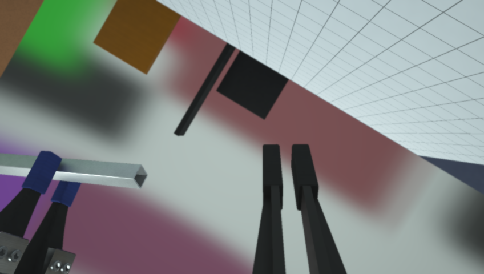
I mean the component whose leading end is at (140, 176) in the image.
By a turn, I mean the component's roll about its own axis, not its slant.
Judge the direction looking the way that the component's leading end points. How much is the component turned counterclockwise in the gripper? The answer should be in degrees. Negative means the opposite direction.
14
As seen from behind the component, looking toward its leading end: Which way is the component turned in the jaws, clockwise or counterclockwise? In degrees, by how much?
counterclockwise, 14°
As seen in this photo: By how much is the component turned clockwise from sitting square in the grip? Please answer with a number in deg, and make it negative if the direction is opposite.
14
